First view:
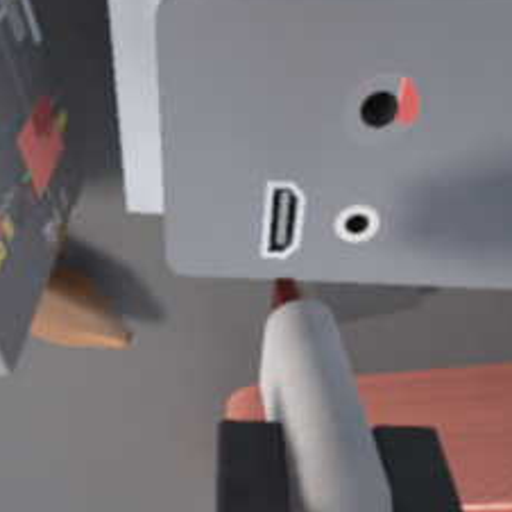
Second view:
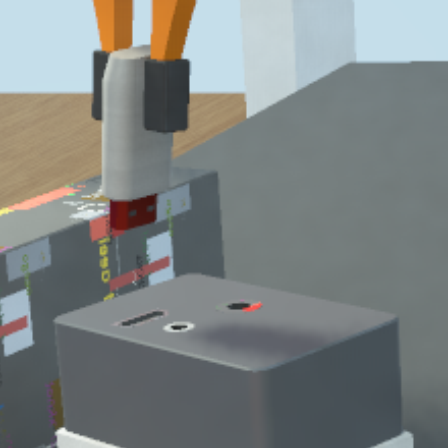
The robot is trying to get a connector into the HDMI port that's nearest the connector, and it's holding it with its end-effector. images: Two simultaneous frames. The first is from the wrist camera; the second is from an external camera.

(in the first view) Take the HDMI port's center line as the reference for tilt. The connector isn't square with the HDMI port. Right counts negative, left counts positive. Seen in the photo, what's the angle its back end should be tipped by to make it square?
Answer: 9°
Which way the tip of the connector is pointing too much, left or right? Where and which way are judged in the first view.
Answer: It points too much to the left.
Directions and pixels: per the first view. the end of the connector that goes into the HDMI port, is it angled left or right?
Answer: left
